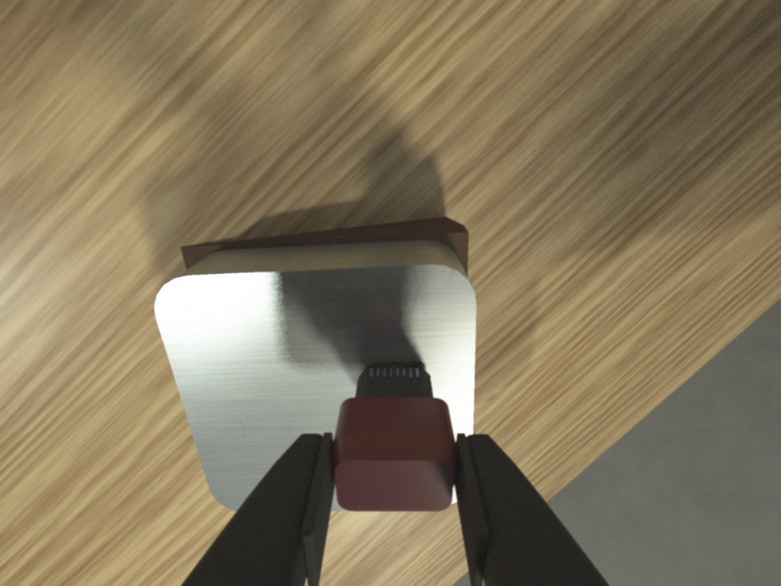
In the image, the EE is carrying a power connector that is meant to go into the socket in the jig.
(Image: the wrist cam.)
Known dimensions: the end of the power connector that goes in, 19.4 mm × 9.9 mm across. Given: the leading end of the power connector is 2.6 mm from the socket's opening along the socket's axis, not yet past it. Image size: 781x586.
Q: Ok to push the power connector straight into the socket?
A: Not yet. Turn the power connector 3° counterclockwise, as seen from its back end. Move the power connector 0.9 mm to the far side. Then guide it straight in.

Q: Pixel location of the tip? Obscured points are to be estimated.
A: (394, 383)

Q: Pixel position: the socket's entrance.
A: (394, 380)

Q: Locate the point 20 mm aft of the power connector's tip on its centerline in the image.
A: (394, 438)

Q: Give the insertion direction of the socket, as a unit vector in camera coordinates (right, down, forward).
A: [0.01, -0.39, 0.92]

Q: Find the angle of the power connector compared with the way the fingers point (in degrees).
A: 0

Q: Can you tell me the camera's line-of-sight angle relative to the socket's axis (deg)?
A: 35

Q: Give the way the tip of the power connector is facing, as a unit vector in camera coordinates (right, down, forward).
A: [0.01, -0.39, 0.92]

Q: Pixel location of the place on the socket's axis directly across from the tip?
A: (394, 386)

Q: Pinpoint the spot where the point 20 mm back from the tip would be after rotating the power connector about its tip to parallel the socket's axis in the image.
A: (394, 438)

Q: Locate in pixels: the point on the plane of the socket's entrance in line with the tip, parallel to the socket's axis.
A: (394, 377)
